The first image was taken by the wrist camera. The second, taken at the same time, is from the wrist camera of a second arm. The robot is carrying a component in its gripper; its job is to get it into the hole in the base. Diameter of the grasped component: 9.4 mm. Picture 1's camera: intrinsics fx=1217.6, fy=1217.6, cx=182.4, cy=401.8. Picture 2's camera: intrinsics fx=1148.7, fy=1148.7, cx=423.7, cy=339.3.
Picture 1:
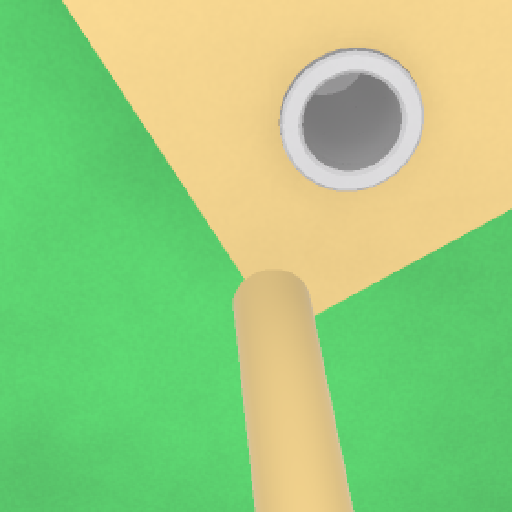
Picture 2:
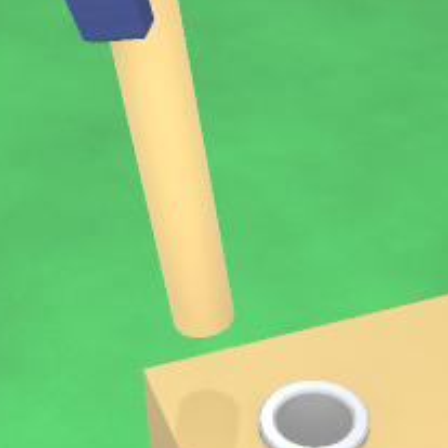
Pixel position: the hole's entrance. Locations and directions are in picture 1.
(352, 124)
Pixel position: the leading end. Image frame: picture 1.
(270, 298)
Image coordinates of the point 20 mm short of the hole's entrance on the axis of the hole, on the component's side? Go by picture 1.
(374, 182)
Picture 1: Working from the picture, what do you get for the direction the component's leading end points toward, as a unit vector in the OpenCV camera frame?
[-0.02, -0.60, 0.80]
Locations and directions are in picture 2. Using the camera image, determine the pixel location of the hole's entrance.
(314, 417)
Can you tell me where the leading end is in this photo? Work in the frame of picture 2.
(205, 322)
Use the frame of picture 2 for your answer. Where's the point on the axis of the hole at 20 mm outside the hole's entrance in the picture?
(318, 319)
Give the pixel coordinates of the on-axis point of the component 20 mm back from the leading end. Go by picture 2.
(184, 219)
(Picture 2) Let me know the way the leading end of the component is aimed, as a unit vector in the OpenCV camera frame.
[0.03, 0.74, 0.67]
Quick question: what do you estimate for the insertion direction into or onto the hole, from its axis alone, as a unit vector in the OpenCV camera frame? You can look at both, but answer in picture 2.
[-0.09, 0.75, 0.65]
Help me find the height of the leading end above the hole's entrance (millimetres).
8.2 mm
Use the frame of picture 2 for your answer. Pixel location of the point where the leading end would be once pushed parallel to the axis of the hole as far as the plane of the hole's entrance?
(206, 360)
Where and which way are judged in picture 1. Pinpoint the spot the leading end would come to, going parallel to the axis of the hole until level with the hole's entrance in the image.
(267, 271)
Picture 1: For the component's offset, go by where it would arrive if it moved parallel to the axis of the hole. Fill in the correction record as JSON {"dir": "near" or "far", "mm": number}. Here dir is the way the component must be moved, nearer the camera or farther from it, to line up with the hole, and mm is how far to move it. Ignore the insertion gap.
{"dir": "near", "mm": 16.0}
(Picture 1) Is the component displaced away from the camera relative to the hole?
Yes
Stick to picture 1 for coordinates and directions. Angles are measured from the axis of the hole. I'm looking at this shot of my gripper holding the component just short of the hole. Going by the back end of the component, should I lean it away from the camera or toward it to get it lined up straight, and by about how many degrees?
Toward the camera, 7°
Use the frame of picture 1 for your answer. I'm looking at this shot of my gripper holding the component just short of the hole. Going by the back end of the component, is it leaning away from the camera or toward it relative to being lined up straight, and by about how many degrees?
Away from the camera, 7°
